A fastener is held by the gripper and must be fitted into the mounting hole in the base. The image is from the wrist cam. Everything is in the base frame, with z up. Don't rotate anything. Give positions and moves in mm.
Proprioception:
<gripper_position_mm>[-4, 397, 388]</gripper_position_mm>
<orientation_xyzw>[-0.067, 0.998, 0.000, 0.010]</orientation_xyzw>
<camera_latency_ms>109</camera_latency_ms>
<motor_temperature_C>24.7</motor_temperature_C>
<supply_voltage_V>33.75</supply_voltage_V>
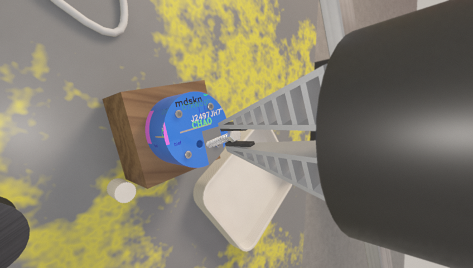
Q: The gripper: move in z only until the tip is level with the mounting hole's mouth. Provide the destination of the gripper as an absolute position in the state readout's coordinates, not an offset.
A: [-4, 397, 377]
